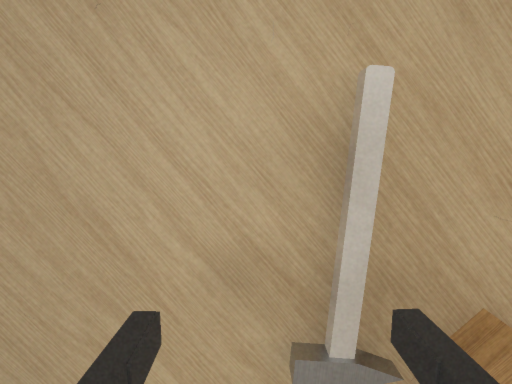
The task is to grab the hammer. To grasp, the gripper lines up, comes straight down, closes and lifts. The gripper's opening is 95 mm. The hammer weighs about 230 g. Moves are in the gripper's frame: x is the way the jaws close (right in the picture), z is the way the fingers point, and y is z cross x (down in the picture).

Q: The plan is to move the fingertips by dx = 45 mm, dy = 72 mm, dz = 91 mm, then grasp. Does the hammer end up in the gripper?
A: Yes

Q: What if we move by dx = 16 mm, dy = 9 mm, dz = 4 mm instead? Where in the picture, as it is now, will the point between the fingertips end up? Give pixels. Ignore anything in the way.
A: [313, 339]

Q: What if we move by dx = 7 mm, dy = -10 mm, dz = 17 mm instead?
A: [289, 285]

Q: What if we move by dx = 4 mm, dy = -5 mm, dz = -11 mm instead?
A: [290, 330]
